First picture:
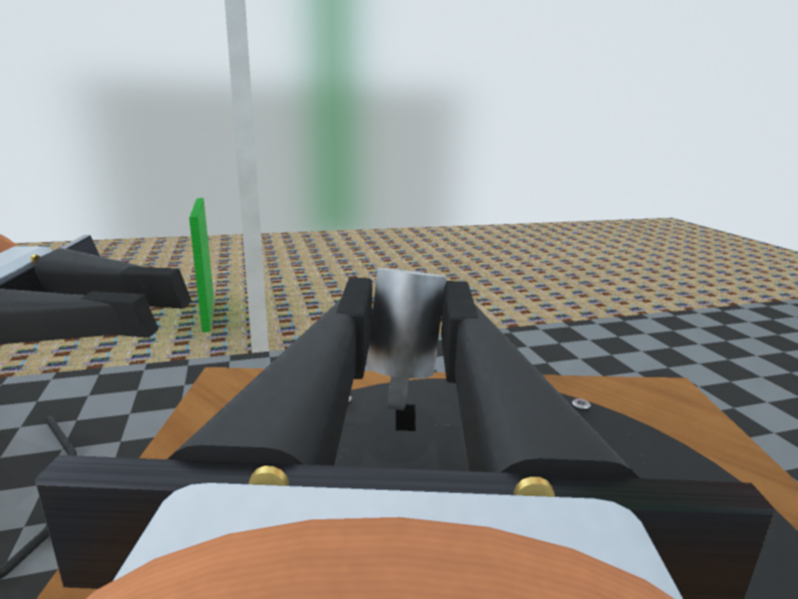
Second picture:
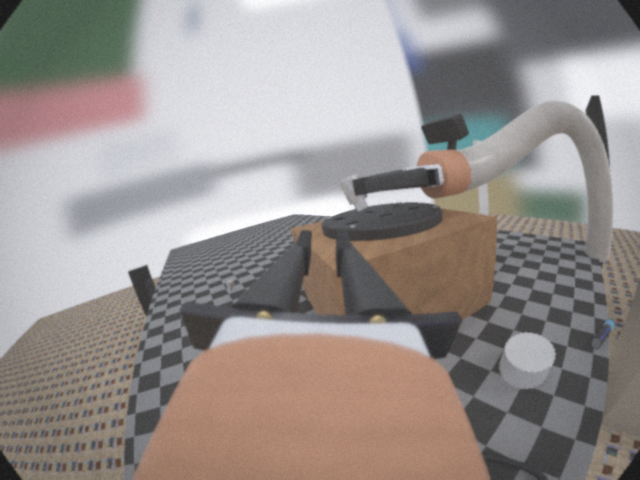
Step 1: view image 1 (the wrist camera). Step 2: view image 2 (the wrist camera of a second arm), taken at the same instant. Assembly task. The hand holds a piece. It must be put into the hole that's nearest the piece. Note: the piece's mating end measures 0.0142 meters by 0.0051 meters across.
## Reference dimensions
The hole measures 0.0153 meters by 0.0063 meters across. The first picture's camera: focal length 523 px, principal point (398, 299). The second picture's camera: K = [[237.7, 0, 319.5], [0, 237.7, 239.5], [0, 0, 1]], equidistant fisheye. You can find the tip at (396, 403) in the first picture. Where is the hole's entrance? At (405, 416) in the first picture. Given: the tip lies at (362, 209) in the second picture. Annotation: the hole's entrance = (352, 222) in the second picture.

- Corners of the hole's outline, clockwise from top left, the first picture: (396, 404), (414, 404), (416, 430), (396, 430)
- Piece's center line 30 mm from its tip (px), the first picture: (408, 302)
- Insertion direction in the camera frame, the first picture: [-0.03, 0.94, 0.35]
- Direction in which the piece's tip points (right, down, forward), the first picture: [-0.12, 0.99, 0.08]
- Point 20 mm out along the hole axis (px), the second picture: (349, 205)
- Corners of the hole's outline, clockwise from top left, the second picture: (345, 223), (357, 221), (359, 221), (347, 224)
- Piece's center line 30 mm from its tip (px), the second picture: (351, 185)
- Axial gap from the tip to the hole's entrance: 13.6 mm
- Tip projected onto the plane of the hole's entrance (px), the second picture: (364, 220)
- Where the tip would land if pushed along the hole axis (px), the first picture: (394, 442)
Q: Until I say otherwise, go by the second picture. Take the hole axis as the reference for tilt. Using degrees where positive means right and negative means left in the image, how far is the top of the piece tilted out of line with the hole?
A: -16°
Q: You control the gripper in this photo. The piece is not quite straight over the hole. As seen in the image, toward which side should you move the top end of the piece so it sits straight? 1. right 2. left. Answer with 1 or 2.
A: 1
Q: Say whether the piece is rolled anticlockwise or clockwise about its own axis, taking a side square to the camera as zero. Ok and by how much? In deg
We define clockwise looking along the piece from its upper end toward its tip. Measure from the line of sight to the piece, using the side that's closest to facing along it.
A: Hard to tell from this view: probably between 6 degrees anticlockwise and 44 degrees anticlockwise. A closer look or another angle would help.
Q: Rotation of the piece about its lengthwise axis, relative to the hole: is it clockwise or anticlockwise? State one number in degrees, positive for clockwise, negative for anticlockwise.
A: +2
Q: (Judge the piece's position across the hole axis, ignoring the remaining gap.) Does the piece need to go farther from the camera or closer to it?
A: Closer to the camera, by 2.3 mm.
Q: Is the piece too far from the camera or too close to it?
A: Too far from the camera, by 2.3 mm.
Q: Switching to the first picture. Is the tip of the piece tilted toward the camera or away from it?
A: toward
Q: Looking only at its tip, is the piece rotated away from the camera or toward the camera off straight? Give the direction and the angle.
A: Toward the camera, 16°
